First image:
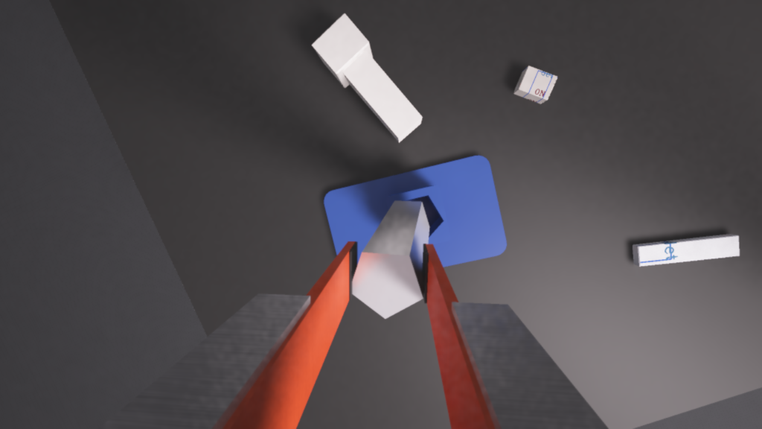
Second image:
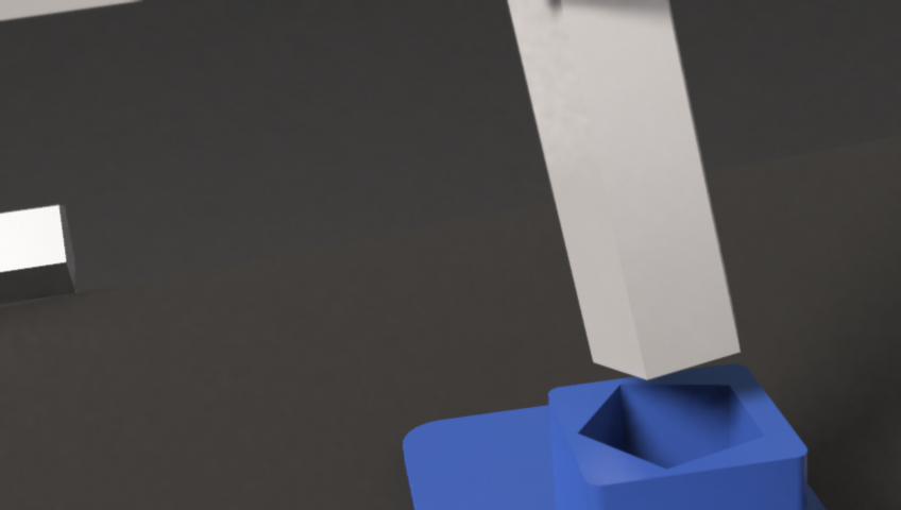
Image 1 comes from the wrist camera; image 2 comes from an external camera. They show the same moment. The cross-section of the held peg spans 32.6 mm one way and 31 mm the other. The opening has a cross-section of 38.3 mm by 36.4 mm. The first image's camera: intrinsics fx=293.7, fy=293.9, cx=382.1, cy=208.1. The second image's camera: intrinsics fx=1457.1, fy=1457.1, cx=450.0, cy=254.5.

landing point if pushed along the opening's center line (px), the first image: (407, 217)
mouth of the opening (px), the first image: (418, 218)
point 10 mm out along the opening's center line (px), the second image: (669, 377)
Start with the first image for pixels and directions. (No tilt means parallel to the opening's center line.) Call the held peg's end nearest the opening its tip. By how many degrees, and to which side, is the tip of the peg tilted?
6° to the right
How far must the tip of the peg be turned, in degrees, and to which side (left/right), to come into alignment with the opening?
6 degrees, left
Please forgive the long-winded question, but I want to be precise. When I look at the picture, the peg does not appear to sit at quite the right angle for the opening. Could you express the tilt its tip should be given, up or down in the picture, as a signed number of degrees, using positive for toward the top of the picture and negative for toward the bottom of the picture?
-10°
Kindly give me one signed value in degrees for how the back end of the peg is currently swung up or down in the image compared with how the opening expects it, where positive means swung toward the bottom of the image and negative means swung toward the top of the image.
+10°
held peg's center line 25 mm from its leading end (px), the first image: (404, 229)
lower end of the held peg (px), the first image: (407, 219)
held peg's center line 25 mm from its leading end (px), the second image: (647, 236)
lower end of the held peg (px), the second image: (672, 347)
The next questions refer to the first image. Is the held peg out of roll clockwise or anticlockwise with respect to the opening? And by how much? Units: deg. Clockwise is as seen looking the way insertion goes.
15° clockwise
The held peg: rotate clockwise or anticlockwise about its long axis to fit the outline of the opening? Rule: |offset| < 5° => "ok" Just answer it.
anticlockwise
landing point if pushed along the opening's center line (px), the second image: (674, 401)
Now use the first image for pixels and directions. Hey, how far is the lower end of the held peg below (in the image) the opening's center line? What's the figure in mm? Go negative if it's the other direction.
-1.0
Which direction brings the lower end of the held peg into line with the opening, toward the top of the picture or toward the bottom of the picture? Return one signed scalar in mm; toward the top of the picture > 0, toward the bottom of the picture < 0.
-1.0
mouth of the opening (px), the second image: (671, 420)
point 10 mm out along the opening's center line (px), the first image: (418, 220)
